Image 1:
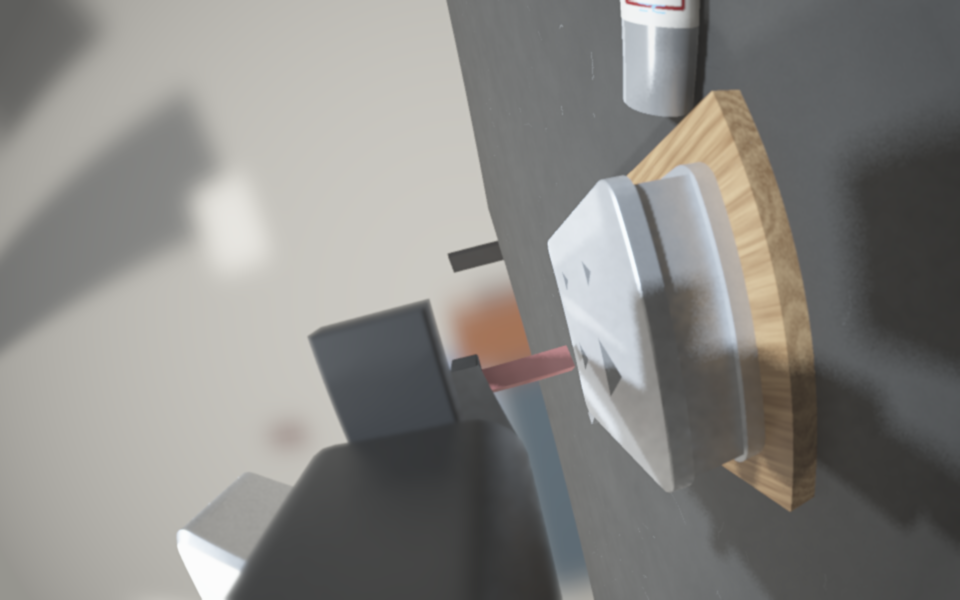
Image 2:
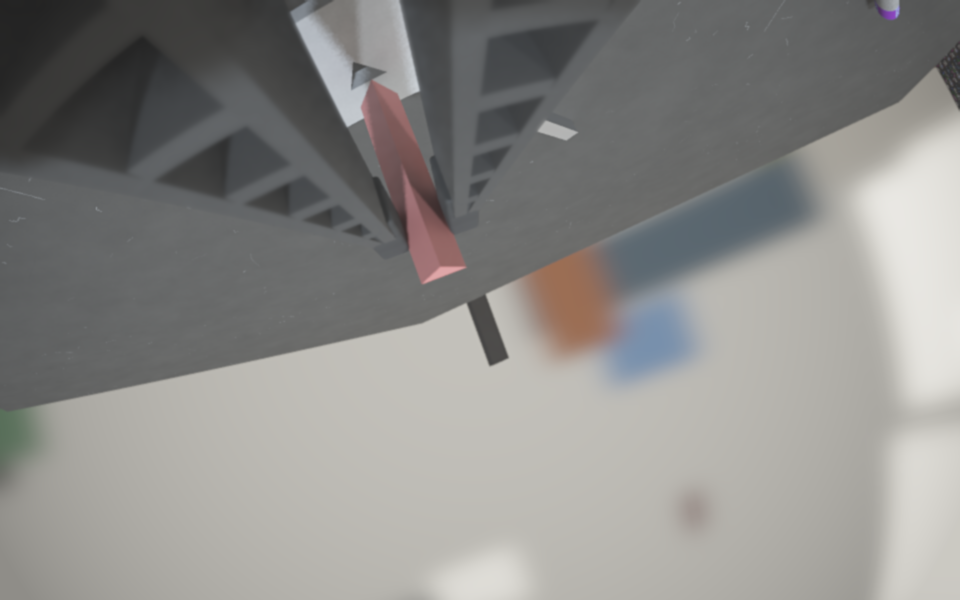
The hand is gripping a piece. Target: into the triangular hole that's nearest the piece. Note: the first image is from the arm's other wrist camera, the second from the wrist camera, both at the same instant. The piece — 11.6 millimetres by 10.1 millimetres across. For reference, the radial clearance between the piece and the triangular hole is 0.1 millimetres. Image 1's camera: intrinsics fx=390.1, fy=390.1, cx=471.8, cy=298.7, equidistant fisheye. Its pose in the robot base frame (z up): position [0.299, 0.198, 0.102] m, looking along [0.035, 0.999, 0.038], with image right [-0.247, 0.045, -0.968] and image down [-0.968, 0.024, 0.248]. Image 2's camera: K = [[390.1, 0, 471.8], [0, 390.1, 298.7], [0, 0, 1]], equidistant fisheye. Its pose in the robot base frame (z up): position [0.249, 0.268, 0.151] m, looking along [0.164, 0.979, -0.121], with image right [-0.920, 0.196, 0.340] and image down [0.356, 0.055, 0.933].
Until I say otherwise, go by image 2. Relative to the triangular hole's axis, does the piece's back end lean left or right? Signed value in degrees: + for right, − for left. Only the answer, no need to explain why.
1

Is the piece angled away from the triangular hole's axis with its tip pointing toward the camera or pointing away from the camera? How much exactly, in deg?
0°

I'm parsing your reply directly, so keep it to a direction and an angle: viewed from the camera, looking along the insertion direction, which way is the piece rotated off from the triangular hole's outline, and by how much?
clockwise 12°

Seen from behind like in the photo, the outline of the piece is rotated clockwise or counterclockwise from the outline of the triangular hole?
clockwise

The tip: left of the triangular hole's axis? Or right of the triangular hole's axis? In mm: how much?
Right, 1.8 mm

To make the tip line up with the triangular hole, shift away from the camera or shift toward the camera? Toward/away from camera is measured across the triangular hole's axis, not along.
Toward

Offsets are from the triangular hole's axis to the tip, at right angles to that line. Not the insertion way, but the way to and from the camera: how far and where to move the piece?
4.5 mm closer to the camera
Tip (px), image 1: (571, 360)
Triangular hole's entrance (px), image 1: (584, 357)
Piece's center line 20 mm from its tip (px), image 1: (524, 374)
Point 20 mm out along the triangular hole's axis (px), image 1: (536, 370)
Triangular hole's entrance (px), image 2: (363, 75)
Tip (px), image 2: (376, 93)
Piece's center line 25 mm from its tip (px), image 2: (401, 161)
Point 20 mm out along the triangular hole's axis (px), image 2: (380, 126)
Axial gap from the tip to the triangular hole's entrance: 4.7 mm
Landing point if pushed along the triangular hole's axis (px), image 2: (372, 82)
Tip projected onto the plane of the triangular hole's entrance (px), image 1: (581, 357)

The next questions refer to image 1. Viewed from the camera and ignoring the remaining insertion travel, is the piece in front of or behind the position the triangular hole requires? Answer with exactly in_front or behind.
behind

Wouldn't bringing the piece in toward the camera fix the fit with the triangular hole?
Yes
